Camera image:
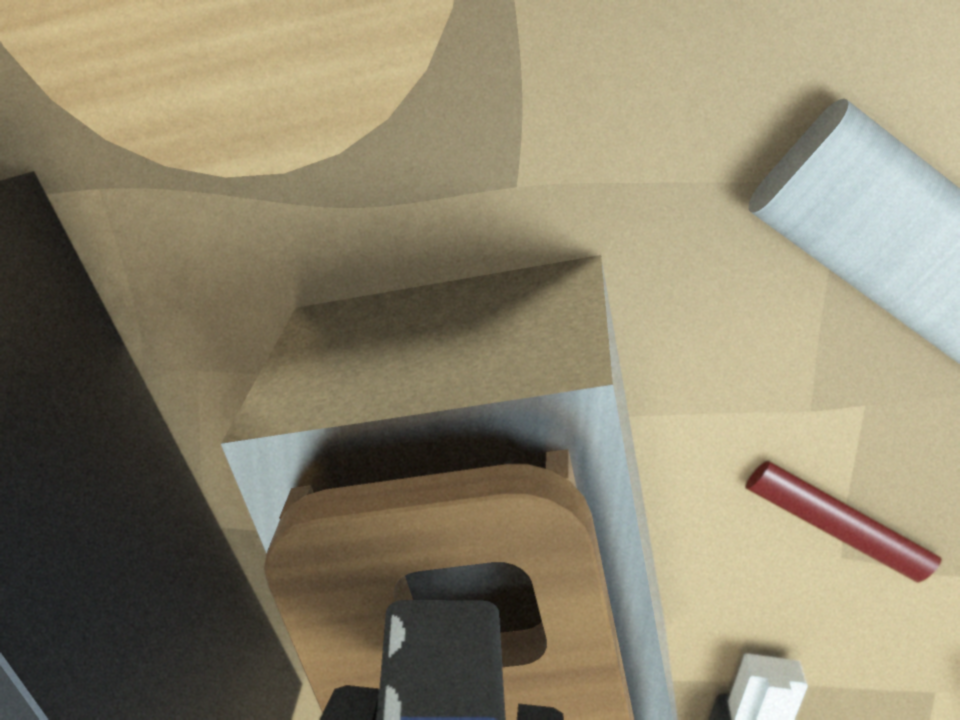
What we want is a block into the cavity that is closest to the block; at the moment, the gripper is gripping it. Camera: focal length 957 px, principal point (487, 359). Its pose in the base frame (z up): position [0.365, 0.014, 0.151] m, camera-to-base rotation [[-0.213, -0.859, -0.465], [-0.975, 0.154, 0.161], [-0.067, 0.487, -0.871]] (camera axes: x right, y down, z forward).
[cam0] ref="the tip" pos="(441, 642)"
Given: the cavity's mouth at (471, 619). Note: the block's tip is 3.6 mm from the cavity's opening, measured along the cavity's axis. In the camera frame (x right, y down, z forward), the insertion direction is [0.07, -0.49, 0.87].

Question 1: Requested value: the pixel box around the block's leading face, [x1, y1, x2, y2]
[385, 599, 499, 683]
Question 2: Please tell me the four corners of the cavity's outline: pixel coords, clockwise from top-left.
(385, 575), (526, 557), (552, 662), (420, 676)
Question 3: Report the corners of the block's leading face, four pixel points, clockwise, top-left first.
(385, 599), (499, 600), (494, 683), (386, 683)
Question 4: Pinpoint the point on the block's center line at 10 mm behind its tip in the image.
(441, 702)
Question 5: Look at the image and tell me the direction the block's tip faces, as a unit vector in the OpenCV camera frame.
[-0.04, -0.46, 0.89]
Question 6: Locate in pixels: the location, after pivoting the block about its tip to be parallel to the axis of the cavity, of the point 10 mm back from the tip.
(432, 703)
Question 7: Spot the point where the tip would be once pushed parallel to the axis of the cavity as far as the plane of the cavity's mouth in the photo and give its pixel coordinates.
(444, 622)
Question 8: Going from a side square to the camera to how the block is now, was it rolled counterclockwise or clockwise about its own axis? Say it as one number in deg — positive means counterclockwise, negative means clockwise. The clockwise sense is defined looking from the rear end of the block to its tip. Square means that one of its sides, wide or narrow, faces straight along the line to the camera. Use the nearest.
-1
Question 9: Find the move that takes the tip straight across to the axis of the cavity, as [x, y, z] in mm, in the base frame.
[0.0, -3.7, 0.0]
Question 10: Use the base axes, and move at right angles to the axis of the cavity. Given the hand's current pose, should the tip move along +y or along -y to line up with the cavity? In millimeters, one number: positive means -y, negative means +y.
3.7
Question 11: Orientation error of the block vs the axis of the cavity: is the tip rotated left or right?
left
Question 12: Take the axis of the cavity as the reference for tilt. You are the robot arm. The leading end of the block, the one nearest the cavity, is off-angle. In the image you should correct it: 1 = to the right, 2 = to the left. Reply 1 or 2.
1
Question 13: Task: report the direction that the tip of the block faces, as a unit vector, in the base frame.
[-0.01, 0.11, -0.99]
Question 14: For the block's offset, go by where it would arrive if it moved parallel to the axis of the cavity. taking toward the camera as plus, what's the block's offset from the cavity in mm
-1.2 mm
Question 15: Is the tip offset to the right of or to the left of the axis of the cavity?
left
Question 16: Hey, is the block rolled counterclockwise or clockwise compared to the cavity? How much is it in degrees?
15 degrees clockwise
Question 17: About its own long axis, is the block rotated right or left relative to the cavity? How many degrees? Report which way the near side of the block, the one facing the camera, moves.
15 degrees right
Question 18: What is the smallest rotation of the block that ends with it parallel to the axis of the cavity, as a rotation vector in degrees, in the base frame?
[-6, 0, 0]
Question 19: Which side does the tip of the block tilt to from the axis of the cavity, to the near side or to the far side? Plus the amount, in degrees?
2 degrees to the far side
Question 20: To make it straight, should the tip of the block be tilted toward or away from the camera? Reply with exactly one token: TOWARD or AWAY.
TOWARD
